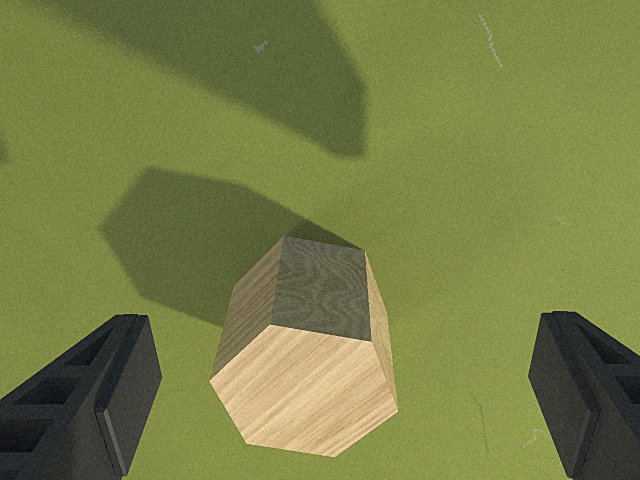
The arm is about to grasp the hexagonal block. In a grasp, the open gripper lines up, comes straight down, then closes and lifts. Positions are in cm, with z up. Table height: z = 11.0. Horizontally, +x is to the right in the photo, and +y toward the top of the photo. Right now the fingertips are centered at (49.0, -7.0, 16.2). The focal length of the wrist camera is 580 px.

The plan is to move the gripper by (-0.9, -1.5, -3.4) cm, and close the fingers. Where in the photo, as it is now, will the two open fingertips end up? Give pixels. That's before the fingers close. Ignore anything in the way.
(165, 303) and (454, 301)

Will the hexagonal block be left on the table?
No.
